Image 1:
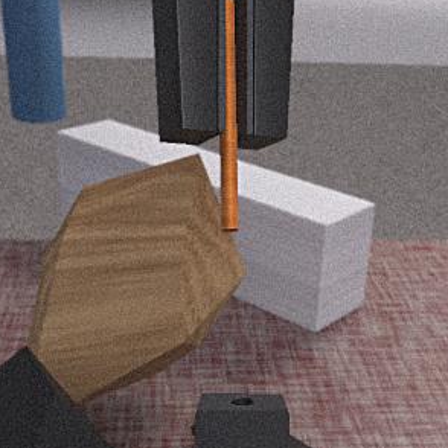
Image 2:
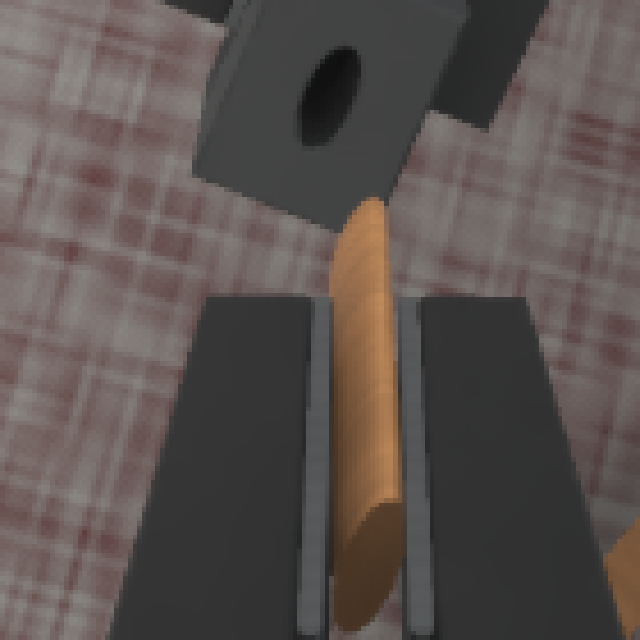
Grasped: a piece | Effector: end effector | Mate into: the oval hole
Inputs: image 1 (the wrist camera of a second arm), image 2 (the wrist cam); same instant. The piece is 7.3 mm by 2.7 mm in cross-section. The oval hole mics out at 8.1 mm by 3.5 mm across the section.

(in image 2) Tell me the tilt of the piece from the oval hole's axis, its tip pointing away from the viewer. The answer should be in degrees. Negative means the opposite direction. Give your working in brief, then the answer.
Tip at (358, 251)
30 mm back along its center line: (367, 504)
If it were straight, that would be at (362, 483)
The difference has a component of 21.4 px away from the viewer
At about 19.09 px/mm, that's 21.4 / 19.09 = 1.1 mm
Its rear end leans asin(1.1 / 30) = 2° that way, so its tip points toward the viewer
Answer: -2
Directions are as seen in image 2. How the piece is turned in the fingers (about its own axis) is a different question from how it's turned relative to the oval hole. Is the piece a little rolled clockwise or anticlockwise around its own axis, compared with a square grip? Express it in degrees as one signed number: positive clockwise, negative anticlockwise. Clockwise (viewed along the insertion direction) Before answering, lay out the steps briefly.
Across its tip, its midline runs from (337, 245) to (379, 258)
Square in the fingers, that would run from (335, 251) to (380, 251)
So it's rolled about 19° clockwise
Answer: 19
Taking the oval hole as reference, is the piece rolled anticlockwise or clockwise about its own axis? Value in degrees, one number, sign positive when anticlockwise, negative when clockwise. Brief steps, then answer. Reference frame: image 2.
Across its tip, its midline runs from (337, 245) to (379, 258)
Matched to the oval hole, that would run from (337, 243) to (378, 259)
So it's rolled about 4° anticlockwise
Answer: 4
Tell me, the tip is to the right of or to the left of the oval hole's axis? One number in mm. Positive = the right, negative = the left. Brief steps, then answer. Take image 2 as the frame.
Tip at (358, 251), oval hole at (329, 98)
Gap along the axis ≈ 27.3 mm
Pushed straight in, it lands at (355, 109)
Its miss has a component of 26.5 px to the right
Scale that way ≈ 13.95 px/mm
Offset = 26.5 / 13.95 = 1.9 mm
Answer: 1.9
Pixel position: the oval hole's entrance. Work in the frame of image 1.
(242, 401)
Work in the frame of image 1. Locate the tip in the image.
(229, 230)
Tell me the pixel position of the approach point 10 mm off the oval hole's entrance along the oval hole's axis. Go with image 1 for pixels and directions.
(242, 339)
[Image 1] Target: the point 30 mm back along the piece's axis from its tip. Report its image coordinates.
(226, 40)
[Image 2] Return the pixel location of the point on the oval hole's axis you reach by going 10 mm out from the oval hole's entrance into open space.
(328, 144)
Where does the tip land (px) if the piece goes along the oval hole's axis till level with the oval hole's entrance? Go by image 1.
(229, 401)
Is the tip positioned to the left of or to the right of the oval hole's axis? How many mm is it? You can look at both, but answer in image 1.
Left, 2.1 mm
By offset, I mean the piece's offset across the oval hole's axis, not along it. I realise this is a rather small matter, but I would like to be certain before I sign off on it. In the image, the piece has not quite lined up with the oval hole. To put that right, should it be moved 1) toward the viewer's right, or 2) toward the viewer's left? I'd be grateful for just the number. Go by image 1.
1
